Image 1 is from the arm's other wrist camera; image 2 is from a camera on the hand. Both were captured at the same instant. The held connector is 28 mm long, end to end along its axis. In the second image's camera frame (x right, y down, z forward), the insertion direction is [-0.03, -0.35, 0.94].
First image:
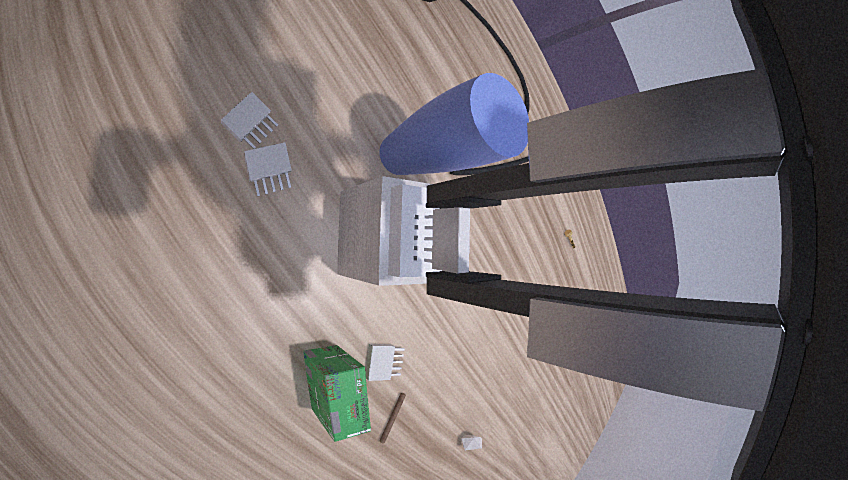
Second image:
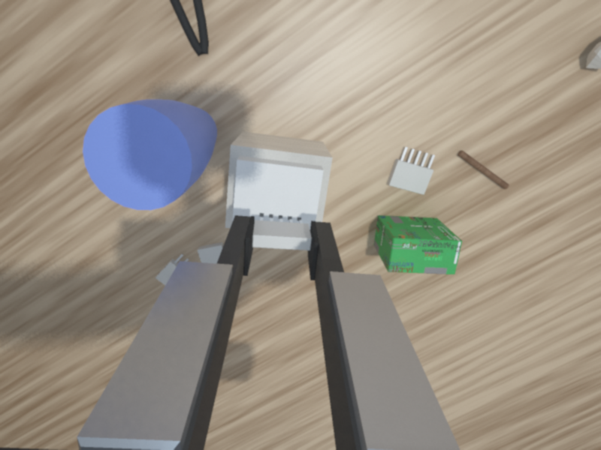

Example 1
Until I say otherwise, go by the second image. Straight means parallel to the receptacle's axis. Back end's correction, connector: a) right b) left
b
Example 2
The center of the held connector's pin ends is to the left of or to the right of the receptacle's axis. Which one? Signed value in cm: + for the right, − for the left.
0.05
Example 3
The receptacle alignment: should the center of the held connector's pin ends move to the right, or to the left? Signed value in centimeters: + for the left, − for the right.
0.05
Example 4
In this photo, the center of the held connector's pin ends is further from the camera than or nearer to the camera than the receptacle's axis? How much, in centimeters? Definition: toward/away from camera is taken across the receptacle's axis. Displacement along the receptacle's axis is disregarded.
nearer, 0.08 cm
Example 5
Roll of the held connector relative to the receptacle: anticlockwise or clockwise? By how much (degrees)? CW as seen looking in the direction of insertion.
anticlockwise, 2°
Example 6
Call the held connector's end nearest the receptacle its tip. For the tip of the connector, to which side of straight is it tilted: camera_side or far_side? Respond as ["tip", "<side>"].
["tip", "camera_side"]
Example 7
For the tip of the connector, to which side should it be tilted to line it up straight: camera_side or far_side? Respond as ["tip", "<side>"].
["tip", "far_side"]
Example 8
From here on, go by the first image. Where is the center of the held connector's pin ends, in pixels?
(425, 238)
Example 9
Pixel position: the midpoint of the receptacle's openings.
(416, 237)
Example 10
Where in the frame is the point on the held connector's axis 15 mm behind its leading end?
(444, 239)
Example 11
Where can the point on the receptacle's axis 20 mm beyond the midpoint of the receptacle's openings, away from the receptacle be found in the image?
(441, 237)
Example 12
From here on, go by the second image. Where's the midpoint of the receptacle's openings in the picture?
(280, 217)
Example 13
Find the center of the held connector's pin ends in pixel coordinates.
(281, 220)
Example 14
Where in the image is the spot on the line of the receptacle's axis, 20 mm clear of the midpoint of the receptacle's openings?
(279, 230)
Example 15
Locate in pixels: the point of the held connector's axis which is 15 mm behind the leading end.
(281, 231)
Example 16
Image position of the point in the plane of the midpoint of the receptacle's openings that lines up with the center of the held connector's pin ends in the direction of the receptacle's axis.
(281, 215)
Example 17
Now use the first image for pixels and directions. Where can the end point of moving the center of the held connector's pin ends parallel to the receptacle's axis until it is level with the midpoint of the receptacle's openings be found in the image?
(417, 238)
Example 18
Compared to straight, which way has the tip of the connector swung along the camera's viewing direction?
Away from the camera
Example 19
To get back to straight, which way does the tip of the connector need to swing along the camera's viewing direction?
Toward the camera
